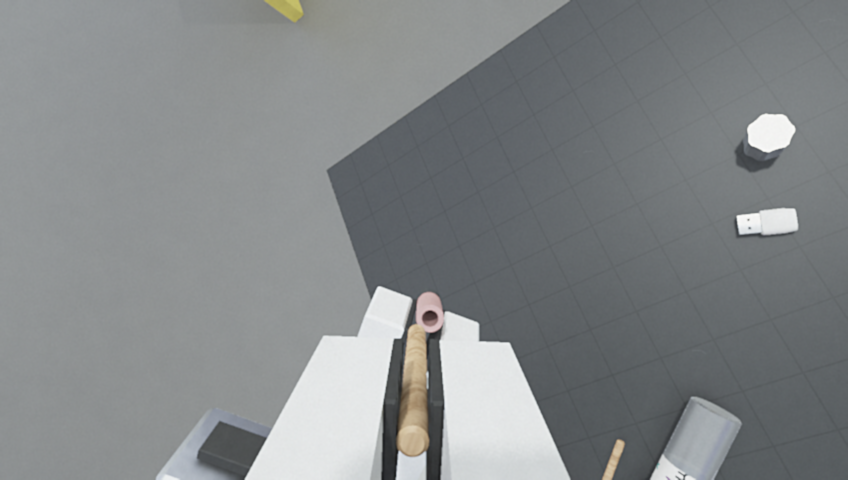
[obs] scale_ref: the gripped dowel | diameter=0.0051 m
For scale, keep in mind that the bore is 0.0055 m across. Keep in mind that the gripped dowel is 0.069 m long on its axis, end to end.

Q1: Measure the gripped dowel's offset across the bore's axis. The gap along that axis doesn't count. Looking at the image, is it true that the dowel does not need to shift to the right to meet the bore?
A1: No
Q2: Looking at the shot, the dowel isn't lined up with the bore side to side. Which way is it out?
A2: Left
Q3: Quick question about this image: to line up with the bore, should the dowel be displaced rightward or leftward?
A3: It should be displaced rightward.
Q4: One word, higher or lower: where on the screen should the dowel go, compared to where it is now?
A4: higher
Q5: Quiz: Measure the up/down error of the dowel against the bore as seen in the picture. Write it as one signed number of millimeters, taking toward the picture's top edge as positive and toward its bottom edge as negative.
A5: -2.1 mm
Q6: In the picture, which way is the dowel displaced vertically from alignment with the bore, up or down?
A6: Down
